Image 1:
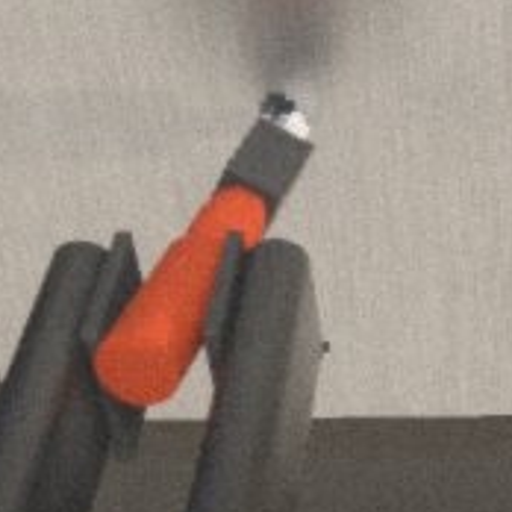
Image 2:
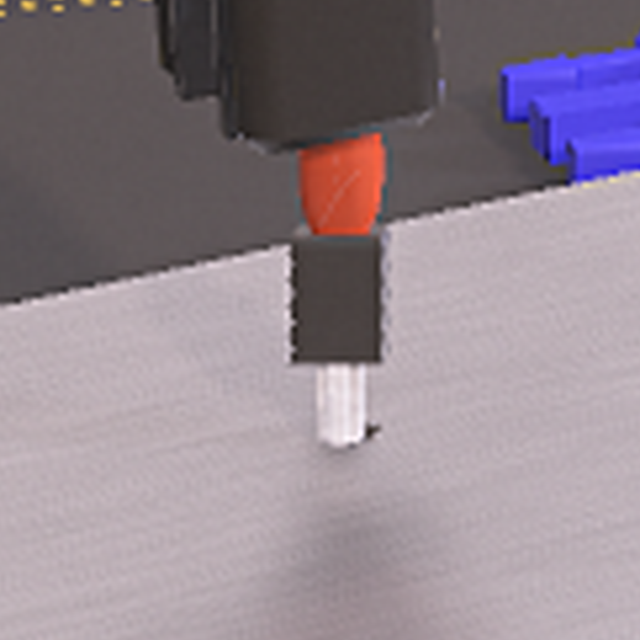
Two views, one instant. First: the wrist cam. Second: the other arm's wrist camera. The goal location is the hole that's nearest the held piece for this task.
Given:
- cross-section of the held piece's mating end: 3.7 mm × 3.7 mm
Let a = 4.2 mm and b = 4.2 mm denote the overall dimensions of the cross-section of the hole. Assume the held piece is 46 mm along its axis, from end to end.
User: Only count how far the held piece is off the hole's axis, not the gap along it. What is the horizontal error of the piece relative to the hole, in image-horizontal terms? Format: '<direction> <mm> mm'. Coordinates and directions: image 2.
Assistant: left 1.3 mm

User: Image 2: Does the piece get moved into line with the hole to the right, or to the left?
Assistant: right

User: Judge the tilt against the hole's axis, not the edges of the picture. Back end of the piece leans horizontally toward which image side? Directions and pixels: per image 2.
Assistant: Right

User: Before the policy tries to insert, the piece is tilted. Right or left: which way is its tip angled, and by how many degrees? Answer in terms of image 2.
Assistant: Left, 4 degrees

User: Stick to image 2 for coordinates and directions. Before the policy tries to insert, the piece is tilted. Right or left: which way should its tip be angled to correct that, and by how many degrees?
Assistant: Right, 4 degrees

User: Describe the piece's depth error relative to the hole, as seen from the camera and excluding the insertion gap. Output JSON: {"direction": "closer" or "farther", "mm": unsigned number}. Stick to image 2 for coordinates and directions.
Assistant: {"direction": "closer", "mm": 2.5}

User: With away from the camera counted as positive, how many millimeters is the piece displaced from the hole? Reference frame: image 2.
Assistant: -2.5 mm

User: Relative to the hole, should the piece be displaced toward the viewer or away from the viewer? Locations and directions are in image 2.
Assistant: Away from the viewer

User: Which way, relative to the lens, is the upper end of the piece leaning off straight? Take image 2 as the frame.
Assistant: Away from the lens

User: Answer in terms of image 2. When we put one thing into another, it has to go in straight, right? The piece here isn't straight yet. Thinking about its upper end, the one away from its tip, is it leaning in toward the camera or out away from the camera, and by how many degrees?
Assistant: Out away from the camera, 12 degrees.
